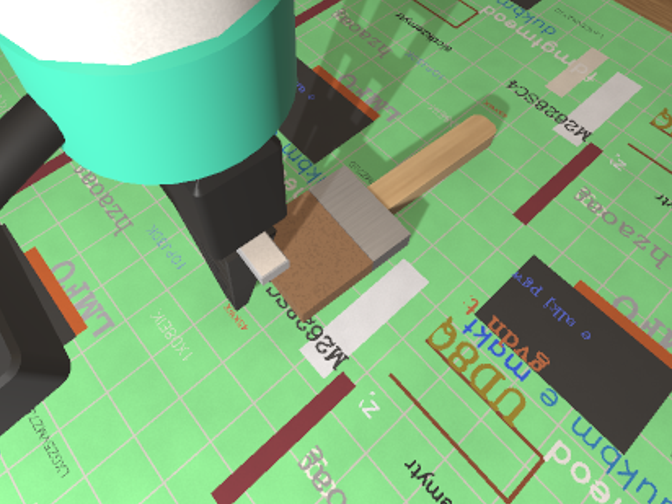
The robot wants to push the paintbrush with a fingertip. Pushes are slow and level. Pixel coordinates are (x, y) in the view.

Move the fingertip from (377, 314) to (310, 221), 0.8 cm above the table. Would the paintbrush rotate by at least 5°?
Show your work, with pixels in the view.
In the view, it goes mostly up.
The center of mass is at (365, 211).
The push's line passes left of the center of mass.
Pushing up, left of the center of mass, turns it clockwise.
Answer: Yes.
